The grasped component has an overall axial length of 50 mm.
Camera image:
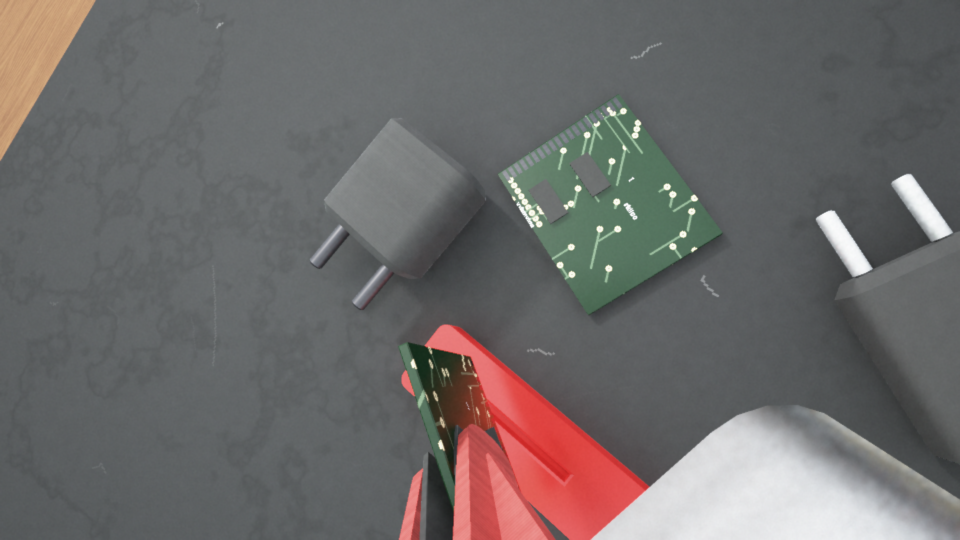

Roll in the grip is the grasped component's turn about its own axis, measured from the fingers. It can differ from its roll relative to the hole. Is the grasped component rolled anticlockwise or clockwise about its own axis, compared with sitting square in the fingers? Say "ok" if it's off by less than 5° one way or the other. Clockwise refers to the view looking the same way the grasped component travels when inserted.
Clockwise
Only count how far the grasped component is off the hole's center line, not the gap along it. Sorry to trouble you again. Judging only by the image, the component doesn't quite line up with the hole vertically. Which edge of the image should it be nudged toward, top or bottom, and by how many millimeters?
Top, 2 mm
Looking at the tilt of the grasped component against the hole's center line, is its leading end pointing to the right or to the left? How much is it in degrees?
Left, 3°
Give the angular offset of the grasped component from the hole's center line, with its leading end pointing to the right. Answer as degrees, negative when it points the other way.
-3
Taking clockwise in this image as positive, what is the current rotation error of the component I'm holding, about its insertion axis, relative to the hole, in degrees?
+29°
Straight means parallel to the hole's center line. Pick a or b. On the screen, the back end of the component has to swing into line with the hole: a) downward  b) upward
a
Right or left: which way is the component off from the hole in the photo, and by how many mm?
Right, 3 mm
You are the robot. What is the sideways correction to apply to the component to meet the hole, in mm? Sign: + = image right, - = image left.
-3 mm
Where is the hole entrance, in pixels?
(502, 421)
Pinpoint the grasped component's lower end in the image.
(499, 443)
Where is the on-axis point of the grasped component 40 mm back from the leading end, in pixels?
(464, 473)
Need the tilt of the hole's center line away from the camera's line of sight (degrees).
13°
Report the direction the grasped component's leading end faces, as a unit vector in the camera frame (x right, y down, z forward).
[0.17, 0.20, 0.96]
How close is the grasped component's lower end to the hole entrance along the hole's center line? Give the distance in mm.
Unclear when looking along the axis: roughly 7 to 23 mm. A side view would help.
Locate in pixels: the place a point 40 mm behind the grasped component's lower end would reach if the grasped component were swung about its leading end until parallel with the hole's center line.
(450, 487)
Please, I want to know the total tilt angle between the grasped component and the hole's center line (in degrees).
4°
